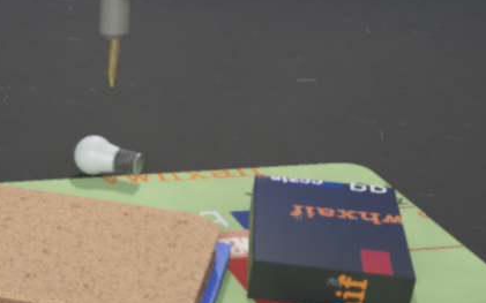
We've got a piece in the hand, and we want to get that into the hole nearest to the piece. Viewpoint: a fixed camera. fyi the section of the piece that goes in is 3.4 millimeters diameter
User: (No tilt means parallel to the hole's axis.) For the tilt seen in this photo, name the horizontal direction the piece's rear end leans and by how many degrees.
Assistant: Left, 1.8°
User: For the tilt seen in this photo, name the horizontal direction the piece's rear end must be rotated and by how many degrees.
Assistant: Right, 1.8°
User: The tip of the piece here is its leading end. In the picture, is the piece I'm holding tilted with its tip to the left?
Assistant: No
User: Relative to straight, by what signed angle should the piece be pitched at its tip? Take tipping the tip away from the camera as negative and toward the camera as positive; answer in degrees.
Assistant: -8.7°
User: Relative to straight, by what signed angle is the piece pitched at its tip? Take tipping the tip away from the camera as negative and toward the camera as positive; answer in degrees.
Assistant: +8.7°
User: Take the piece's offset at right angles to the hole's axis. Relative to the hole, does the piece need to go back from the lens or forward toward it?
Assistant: Forward toward the lens, 3 mm.
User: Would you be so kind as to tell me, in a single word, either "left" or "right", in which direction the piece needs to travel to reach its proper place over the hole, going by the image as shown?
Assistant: left
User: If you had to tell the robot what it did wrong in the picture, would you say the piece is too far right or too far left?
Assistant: I'd say it's too far right.
